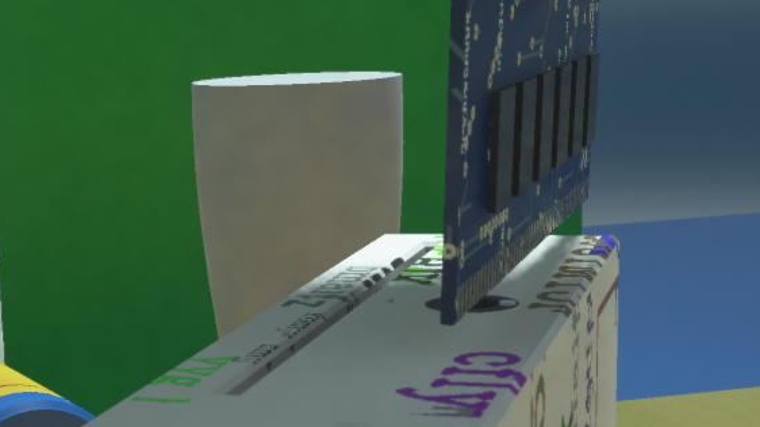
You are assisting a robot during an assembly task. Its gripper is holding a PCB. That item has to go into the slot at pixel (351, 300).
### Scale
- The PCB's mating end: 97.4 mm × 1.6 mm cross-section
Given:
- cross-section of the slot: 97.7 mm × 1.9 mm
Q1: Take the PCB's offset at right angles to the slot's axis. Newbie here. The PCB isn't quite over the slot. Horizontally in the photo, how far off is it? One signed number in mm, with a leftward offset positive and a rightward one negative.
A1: -23.2 mm
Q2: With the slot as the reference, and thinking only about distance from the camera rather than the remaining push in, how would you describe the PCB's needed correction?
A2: Closer to the camera
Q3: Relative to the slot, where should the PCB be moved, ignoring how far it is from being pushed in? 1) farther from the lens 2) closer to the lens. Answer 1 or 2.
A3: 2
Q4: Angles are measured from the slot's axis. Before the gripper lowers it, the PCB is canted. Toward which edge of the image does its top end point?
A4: Right
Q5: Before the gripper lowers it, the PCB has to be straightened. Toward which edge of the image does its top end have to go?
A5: Left
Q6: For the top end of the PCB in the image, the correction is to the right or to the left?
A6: left
